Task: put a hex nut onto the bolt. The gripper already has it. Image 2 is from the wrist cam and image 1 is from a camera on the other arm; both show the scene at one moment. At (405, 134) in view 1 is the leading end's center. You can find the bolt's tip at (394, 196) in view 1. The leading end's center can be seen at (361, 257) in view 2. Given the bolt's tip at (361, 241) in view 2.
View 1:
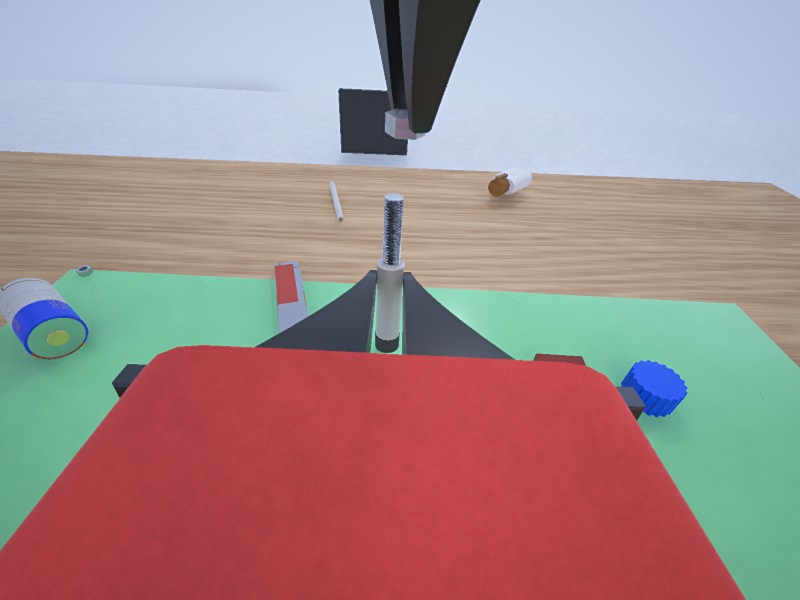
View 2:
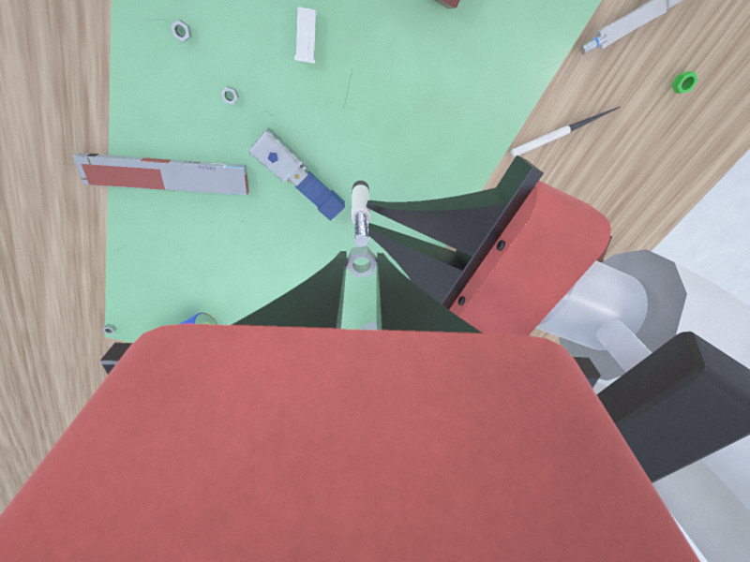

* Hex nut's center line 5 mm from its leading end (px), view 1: (406, 114)
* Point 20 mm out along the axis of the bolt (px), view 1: (397, 124)
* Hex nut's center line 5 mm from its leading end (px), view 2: (361, 265)
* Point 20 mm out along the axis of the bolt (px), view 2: (362, 267)
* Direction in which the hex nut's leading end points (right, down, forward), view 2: [-0.08, -0.57, 0.82]
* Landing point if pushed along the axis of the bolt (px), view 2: (360, 235)
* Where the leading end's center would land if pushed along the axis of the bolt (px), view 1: (401, 195)
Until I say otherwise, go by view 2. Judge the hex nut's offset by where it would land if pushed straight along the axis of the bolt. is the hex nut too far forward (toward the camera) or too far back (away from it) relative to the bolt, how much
too far forward, 3 mm
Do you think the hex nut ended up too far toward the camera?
Yes
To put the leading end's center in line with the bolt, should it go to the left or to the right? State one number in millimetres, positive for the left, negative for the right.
0
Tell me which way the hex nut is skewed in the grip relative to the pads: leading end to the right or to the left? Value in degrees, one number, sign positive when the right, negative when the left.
-4
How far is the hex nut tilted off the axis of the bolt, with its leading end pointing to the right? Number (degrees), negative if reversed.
-2
